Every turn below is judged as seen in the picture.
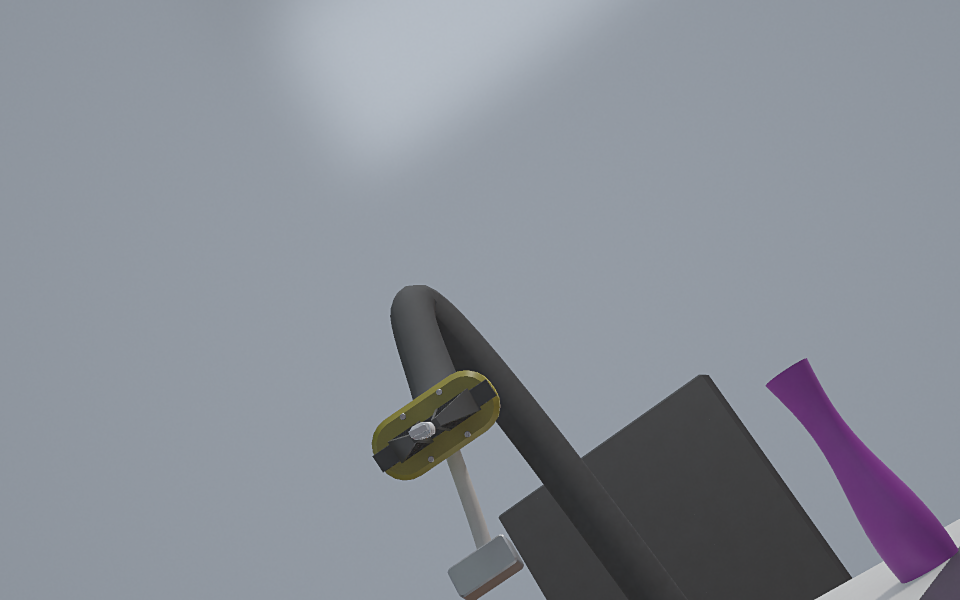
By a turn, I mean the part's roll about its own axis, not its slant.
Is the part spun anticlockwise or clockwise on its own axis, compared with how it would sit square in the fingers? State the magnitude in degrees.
clockwise, 9 deg
